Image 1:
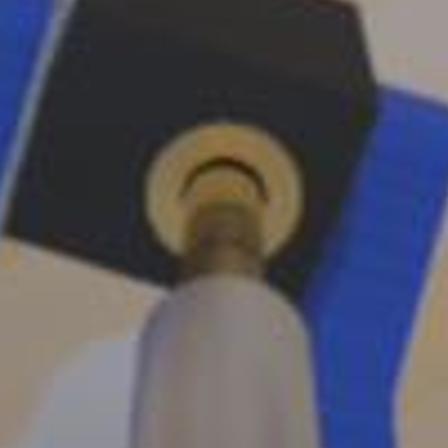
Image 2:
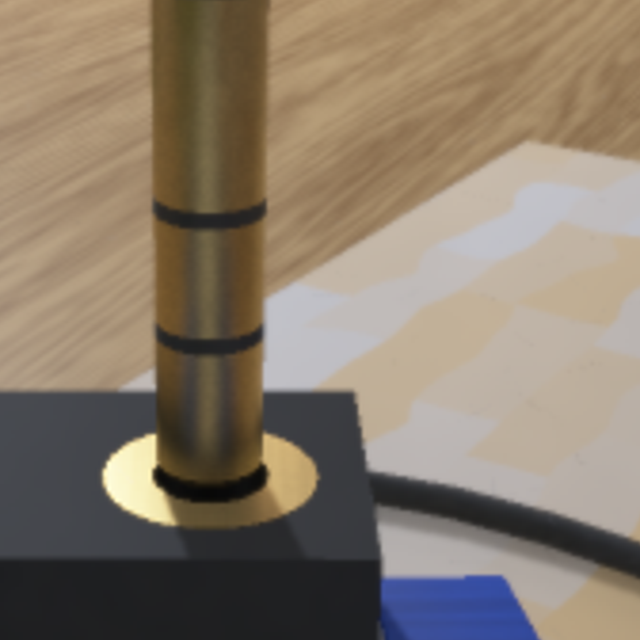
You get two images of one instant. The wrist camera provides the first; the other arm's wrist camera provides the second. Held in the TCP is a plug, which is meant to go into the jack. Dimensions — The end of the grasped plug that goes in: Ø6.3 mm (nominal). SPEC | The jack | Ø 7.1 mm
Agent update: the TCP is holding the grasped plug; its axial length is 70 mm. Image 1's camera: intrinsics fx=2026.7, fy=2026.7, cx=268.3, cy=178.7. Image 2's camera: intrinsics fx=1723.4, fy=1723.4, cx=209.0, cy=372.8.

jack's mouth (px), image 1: (224, 196)
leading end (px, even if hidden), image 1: (222, 199)
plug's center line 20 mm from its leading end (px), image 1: (223, 297)
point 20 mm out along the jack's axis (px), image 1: (224, 294)
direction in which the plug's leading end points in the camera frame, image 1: [-0.02, -0.35, 0.94]
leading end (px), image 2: (209, 470)
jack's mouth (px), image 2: (210, 475)
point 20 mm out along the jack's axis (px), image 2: (211, 156)
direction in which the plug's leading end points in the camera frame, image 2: [0.00, 0.91, 0.42]
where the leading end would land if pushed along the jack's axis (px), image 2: (209, 476)
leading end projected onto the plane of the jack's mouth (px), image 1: (222, 197)

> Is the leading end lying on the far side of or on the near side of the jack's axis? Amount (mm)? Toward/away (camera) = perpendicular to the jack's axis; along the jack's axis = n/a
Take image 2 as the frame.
near side, 0.1 mm

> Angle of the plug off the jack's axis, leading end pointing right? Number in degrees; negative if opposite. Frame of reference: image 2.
0

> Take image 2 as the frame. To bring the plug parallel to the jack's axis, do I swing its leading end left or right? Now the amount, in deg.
0°
